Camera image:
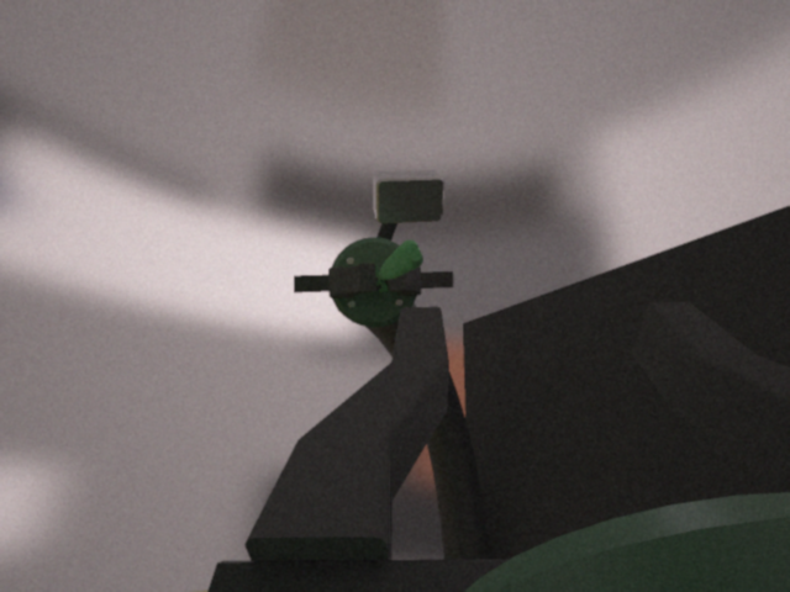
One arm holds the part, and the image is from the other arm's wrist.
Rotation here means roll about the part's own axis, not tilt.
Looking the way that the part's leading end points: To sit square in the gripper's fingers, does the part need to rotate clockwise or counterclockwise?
counterclockwise
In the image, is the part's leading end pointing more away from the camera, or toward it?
toward
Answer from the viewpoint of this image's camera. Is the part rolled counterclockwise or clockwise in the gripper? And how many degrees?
23° counterclockwise
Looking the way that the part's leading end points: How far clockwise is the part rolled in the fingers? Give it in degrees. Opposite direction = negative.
23
